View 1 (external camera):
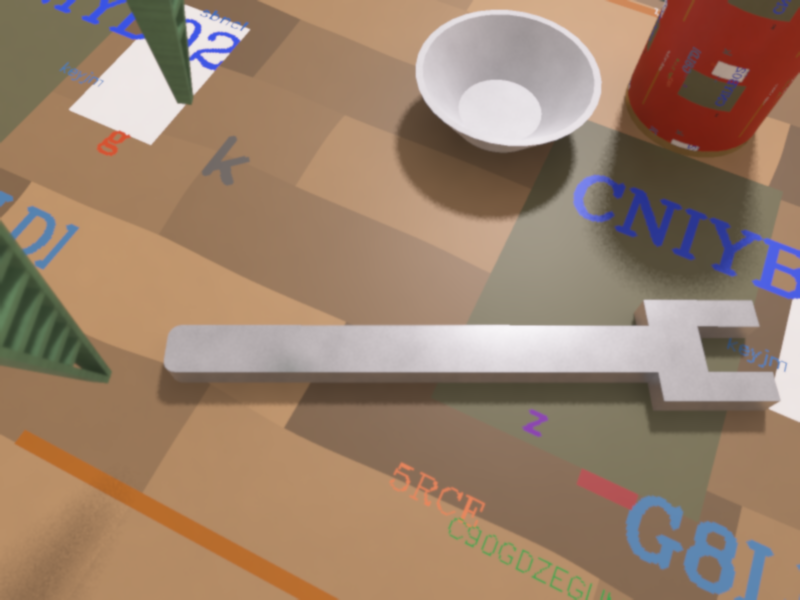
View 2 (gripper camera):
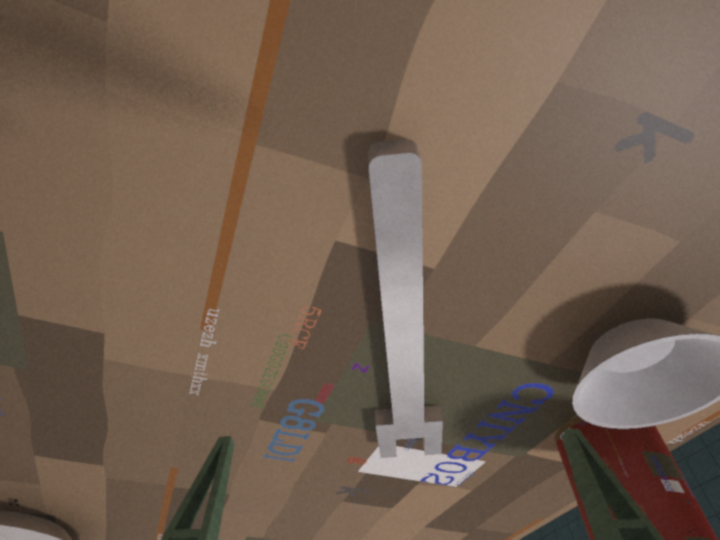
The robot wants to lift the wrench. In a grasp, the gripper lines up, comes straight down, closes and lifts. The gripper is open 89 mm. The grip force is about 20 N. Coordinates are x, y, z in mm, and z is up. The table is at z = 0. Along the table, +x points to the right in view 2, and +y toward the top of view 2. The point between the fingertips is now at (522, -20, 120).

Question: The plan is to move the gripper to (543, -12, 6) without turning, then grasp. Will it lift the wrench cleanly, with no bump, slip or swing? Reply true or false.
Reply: false

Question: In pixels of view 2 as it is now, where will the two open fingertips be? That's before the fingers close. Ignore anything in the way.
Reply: (325, 186) and (524, 182)

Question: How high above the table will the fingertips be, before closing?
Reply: 6 mm

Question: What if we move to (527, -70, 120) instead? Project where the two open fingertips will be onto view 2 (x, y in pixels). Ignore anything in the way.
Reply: (274, 512) and (534, 506)
